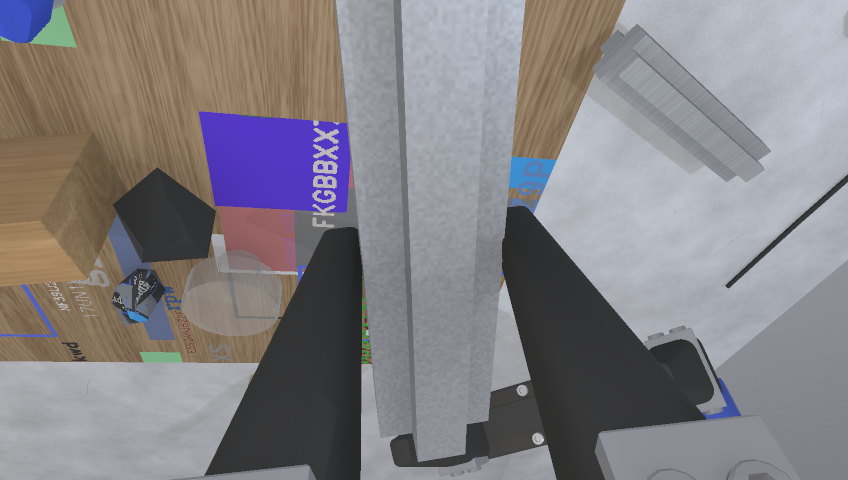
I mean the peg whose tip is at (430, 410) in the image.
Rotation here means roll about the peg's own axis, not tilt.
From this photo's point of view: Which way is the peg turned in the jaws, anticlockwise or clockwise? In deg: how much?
7° anticlockwise

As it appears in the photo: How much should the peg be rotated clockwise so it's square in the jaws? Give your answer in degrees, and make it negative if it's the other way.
+7

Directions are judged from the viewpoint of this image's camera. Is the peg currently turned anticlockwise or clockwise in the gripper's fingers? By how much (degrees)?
7° anticlockwise

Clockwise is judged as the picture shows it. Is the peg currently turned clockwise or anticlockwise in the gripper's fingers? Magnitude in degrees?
7° anticlockwise
